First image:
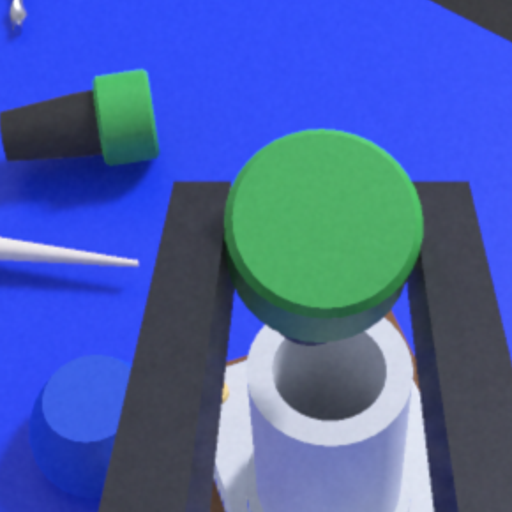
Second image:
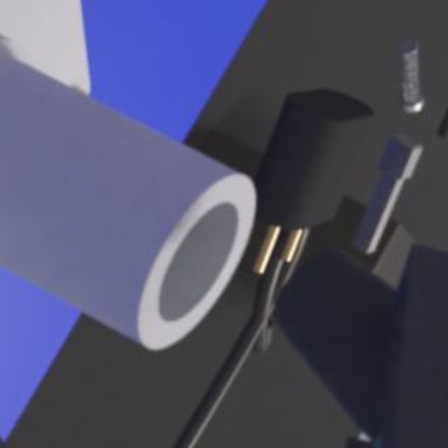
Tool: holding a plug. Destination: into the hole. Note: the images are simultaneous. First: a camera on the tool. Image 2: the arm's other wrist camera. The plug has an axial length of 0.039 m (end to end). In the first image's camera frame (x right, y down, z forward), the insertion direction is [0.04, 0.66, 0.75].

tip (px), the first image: (309, 302)
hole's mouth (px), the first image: (329, 369)
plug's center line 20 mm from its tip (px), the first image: (316, 263)
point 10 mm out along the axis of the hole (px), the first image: (329, 335)
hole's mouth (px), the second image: (199, 262)
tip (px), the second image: (312, 290)
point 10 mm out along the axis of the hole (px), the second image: (262, 295)
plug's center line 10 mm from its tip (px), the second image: (361, 336)
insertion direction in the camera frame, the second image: [-0.88, -0.43, 0.20]
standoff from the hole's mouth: 15.6 mm
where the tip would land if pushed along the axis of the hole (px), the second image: (213, 238)
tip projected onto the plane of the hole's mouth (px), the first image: (310, 356)

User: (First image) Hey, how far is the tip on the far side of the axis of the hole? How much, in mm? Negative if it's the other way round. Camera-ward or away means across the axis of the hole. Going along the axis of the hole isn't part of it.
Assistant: 2.2

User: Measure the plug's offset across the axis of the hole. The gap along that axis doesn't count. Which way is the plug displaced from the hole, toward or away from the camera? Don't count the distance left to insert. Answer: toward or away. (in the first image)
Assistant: away

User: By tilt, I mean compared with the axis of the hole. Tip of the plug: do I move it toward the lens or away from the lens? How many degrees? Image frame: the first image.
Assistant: Toward the lens, 19°

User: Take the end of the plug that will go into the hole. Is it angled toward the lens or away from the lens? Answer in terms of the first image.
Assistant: Away from the lens

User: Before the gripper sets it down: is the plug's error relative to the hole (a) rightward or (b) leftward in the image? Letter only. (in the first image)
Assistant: b

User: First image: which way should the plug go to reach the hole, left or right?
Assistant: right

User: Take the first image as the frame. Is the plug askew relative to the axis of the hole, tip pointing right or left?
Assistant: left

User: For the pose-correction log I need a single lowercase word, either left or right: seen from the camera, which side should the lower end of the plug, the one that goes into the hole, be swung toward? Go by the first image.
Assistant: right
